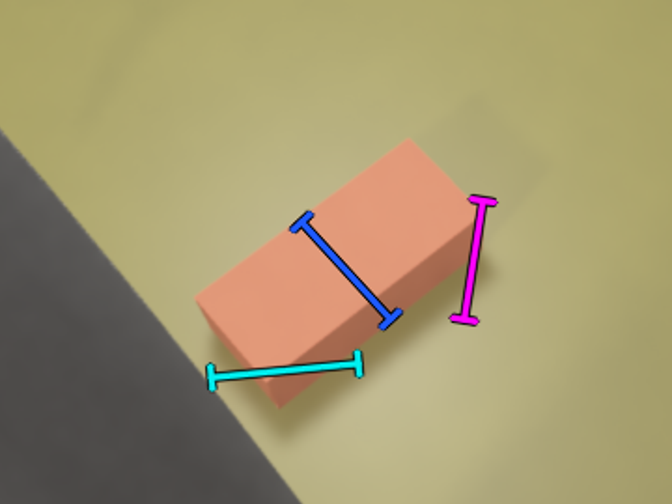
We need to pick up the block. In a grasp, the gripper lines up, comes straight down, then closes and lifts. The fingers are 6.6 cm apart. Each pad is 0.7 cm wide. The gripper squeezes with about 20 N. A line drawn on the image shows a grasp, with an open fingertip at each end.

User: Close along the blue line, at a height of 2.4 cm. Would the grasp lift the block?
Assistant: Yes.
